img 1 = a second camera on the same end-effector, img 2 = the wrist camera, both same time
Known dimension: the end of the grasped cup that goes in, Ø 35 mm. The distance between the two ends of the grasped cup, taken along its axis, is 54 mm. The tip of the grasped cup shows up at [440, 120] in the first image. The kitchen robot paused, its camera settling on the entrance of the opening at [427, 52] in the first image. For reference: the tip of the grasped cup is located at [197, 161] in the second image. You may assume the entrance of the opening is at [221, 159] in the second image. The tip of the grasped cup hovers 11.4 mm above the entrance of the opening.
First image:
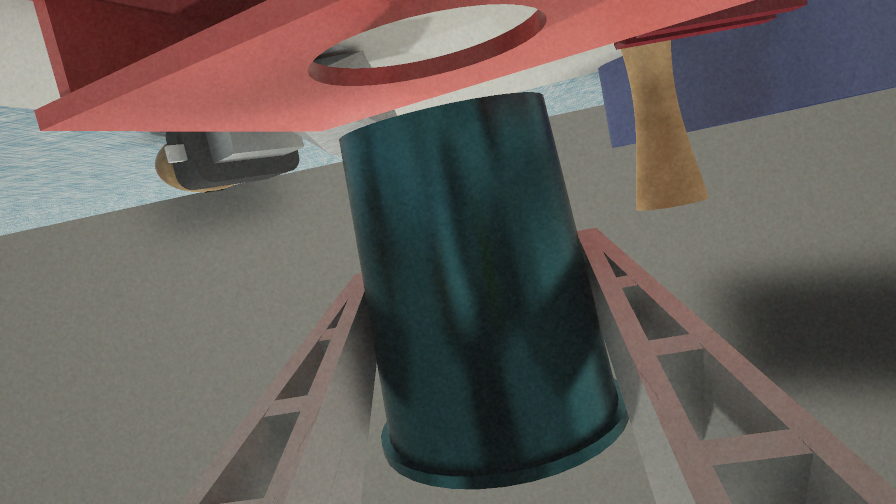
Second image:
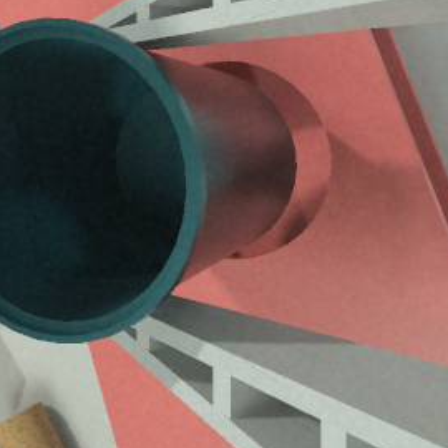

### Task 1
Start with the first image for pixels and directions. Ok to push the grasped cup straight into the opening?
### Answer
Yes. It's lined up and straight, so guide it straight in.
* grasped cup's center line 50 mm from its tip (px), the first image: [498, 396]
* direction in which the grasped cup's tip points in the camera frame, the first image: [-0.21, -0.97, -0.11]
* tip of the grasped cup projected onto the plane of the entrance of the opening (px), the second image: [220, 158]
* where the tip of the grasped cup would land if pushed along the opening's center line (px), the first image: [426, 52]
